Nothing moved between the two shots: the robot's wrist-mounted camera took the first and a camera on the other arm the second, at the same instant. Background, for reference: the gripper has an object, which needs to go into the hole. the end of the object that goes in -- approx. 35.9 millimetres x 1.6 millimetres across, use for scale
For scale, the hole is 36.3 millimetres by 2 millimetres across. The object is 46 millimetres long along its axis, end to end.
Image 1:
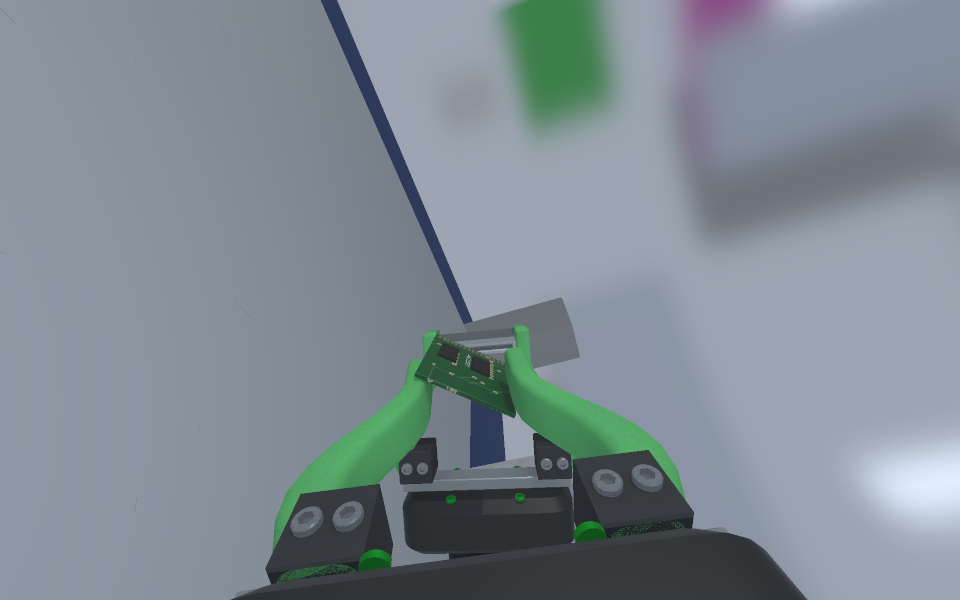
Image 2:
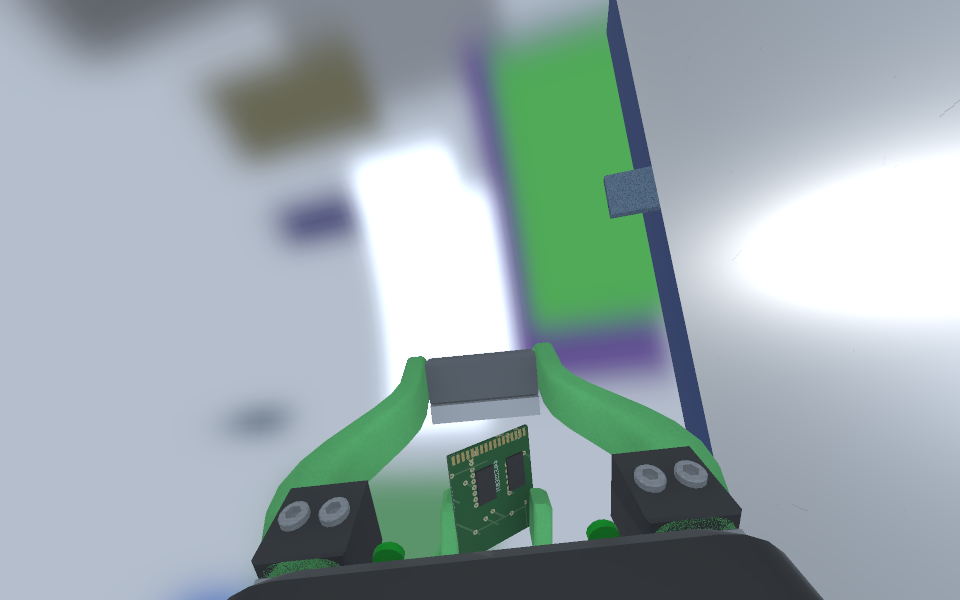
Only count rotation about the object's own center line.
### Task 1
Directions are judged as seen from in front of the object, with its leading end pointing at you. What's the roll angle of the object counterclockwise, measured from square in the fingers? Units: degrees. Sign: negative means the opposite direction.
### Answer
29

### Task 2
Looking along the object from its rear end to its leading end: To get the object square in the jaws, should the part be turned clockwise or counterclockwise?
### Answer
counterclockwise

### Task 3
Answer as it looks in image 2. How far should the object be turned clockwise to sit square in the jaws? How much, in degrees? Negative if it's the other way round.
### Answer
29

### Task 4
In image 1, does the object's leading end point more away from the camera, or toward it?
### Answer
away

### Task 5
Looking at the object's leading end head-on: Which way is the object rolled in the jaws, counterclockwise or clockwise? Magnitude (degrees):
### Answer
29 degrees counterclockwise
